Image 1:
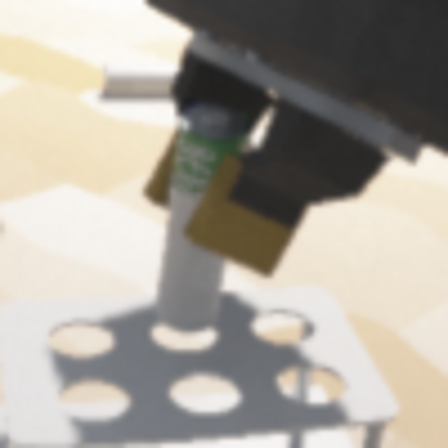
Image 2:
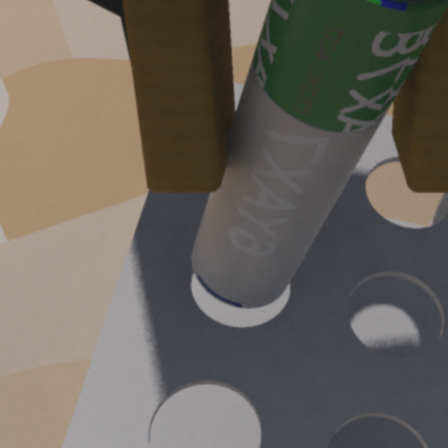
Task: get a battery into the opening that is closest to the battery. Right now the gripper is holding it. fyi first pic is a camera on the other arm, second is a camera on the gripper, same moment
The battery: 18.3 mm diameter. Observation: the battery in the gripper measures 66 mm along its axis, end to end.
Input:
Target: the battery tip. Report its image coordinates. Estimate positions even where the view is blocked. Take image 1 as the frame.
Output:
(185, 313)
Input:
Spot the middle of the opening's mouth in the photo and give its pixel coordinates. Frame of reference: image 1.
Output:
(184, 332)
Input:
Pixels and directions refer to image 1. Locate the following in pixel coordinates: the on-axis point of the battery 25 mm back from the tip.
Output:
(196, 245)
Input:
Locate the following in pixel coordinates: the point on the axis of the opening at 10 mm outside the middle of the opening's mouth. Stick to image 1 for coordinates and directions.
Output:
(186, 303)
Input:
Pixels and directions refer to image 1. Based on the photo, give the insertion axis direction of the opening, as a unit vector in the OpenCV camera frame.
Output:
[-0.02, 0.95, 0.30]
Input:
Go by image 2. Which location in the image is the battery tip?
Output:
(241, 264)
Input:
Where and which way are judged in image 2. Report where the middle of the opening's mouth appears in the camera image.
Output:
(241, 282)
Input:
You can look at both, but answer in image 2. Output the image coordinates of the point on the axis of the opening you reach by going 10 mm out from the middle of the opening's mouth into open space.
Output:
(243, 254)
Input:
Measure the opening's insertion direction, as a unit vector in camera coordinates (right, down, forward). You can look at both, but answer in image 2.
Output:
[-0.13, 0.47, 0.88]
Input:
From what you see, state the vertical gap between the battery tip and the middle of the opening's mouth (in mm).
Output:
6.5
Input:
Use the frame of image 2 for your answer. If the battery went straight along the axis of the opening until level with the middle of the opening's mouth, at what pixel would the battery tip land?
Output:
(240, 283)
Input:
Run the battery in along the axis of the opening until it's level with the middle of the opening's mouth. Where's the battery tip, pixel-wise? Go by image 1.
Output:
(183, 332)
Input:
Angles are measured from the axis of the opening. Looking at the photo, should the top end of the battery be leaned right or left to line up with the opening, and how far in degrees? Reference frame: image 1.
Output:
Left, 4°
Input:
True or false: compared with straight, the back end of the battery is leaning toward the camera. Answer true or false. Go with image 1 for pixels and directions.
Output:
true
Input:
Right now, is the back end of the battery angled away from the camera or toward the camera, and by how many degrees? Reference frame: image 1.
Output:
Toward the camera, 10 degrees
